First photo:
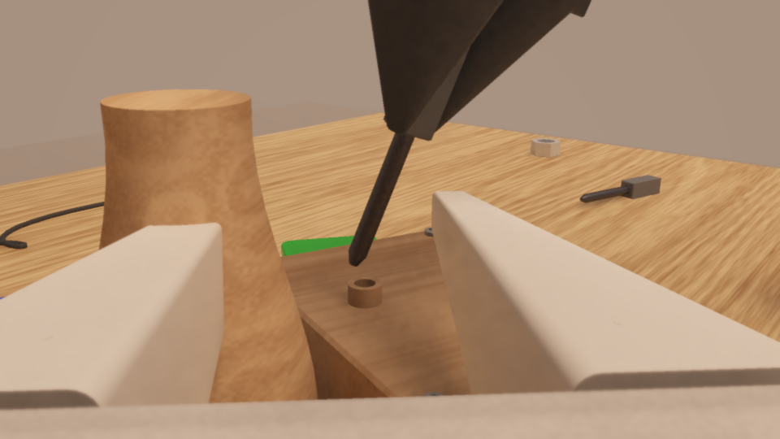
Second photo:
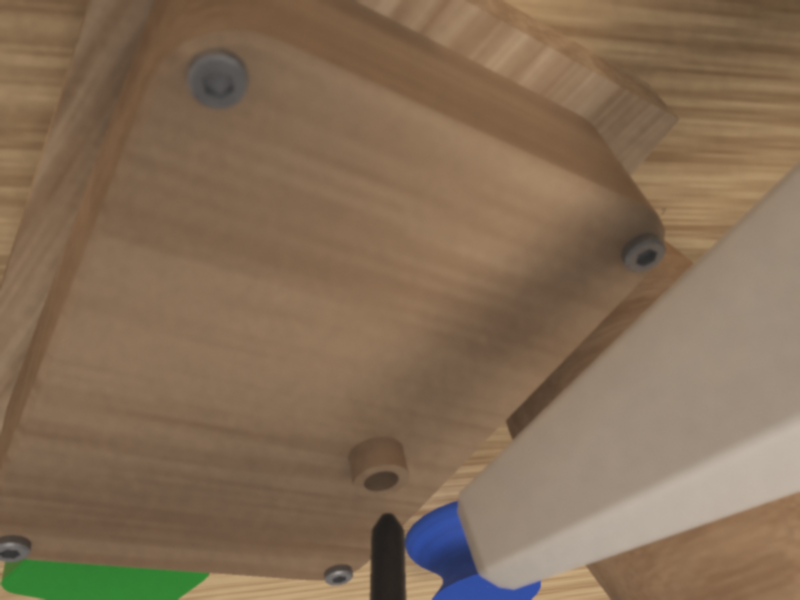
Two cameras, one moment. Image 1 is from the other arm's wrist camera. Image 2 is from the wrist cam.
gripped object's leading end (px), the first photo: (353, 264)
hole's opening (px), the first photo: (364, 283)
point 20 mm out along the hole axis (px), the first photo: (364, 211)
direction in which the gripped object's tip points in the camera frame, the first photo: [-0.36, 0.89, 0.28]
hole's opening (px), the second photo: (381, 481)
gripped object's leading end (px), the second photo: (387, 518)
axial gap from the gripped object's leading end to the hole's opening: 4.8 mm
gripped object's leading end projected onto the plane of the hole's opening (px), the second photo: (382, 492)
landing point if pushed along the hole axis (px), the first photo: (353, 280)
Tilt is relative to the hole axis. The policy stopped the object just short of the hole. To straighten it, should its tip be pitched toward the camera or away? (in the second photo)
Its tip should be pitched toward the camera.
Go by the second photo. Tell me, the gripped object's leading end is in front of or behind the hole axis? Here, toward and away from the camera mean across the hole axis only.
behind
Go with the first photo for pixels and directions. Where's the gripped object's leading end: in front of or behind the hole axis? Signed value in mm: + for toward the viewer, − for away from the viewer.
-1.7
